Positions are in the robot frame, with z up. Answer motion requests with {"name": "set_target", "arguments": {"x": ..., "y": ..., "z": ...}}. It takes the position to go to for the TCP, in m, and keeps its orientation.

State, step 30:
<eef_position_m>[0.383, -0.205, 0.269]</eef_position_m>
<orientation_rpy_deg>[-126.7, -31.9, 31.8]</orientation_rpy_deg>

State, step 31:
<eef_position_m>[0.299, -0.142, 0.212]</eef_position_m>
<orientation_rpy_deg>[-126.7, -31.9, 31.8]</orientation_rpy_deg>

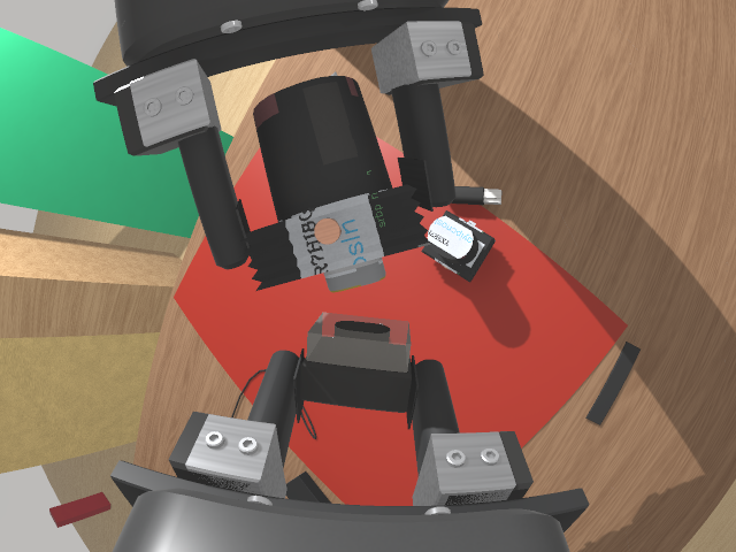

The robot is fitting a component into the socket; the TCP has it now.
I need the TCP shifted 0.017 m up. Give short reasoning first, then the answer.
Now at [0.299, -0.142, 0.212]
Move by [0.000, 0.000, 0.017]
x: 0.299 + 0.000 = 0.299
y: -0.142 + 0.000 = -0.142
z: 0.212 + 0.017 = 0.229
=> {"name": "set_target", "arguments": {"x": 0.299, "y": -0.142, "z": 0.229}}
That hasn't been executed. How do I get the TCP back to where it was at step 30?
{"name": "set_target", "arguments": {"x": 0.383, "y": -0.205, "z": 0.269}}
